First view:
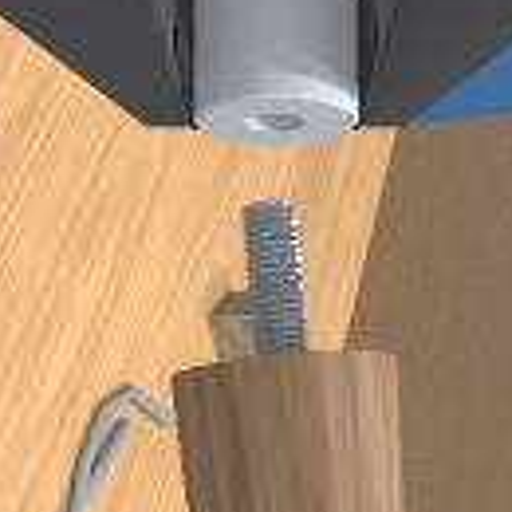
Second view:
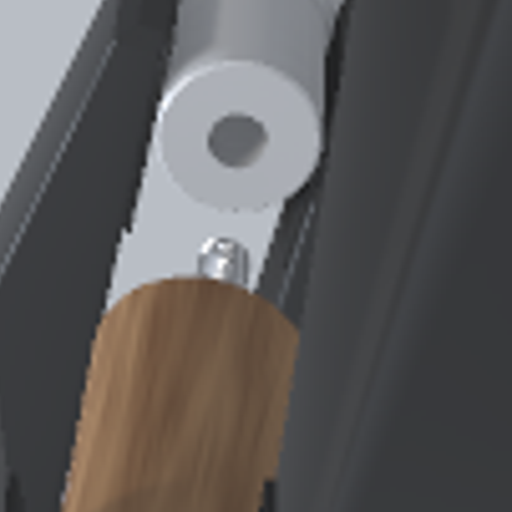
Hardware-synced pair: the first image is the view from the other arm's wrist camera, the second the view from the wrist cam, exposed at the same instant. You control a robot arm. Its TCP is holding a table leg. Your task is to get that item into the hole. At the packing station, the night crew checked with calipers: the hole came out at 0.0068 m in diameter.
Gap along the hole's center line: 11.4 mm
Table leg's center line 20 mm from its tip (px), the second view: [197, 384]
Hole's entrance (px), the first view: [276, 123]
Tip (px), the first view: [268, 206]
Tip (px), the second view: [225, 259]
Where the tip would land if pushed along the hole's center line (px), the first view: [267, 104]
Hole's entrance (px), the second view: [238, 141]
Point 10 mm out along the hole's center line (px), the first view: [276, 208]
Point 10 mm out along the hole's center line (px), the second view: [233, 198]
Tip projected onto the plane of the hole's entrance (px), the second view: [231, 194]

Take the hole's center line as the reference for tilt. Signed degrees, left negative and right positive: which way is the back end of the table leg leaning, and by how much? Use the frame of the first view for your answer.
+5°

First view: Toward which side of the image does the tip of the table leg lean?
Left

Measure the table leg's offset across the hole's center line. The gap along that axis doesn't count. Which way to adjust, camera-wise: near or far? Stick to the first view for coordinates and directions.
Far.

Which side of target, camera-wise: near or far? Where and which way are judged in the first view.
Near.

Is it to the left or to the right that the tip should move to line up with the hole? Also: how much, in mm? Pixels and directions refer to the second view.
0.3 mm right

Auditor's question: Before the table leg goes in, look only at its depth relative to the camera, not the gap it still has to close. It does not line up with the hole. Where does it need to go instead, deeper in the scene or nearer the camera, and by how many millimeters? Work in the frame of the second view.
Nearer the camera, 6.8 mm
